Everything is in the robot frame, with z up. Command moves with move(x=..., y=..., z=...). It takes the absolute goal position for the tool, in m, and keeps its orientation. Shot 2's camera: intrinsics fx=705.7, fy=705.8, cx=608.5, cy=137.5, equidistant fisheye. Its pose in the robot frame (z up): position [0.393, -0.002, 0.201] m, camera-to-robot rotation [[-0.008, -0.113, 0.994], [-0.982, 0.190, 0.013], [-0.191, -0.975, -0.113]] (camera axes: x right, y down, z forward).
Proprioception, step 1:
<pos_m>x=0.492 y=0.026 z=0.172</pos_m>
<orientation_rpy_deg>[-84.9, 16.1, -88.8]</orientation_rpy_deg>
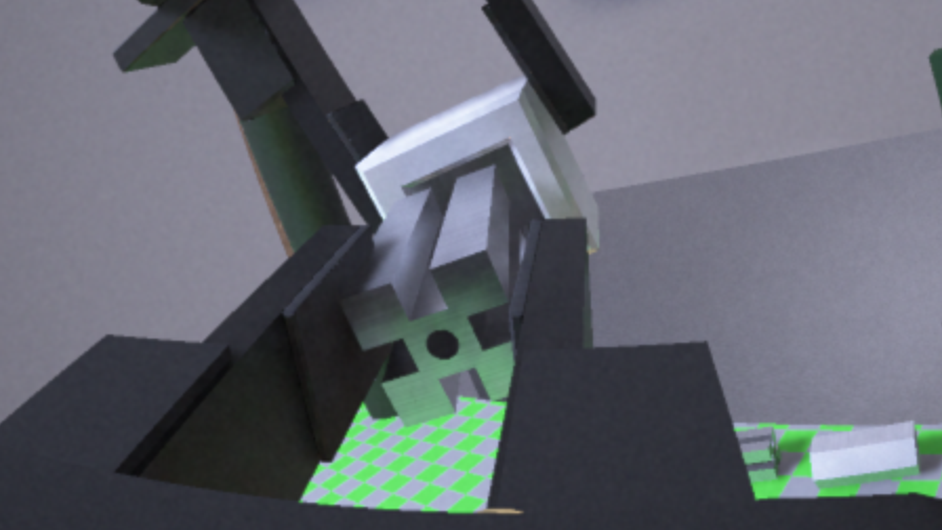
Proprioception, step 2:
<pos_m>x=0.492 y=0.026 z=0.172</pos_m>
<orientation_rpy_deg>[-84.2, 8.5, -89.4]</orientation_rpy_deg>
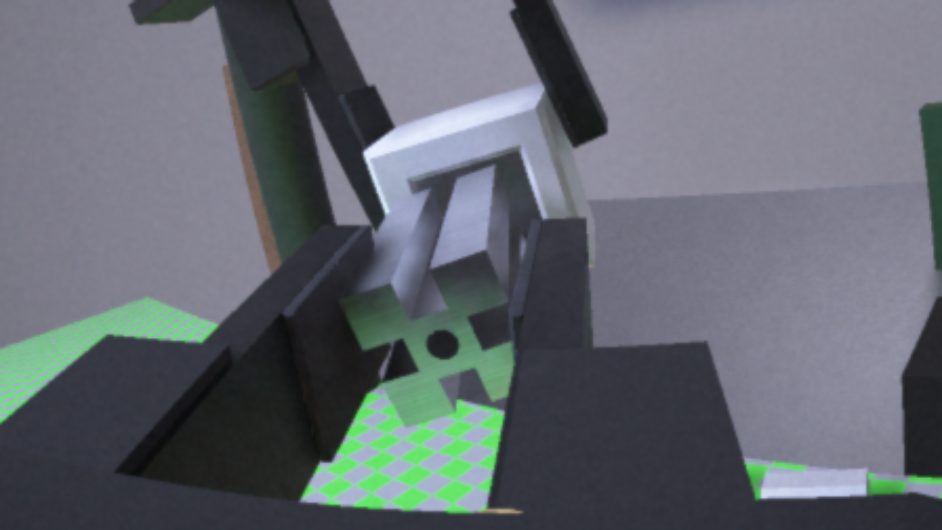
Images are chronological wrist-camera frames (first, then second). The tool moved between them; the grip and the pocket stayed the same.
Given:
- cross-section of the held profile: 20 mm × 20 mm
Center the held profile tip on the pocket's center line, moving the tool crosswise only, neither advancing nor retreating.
move(x=0.492, y=0.022, z=0.173)
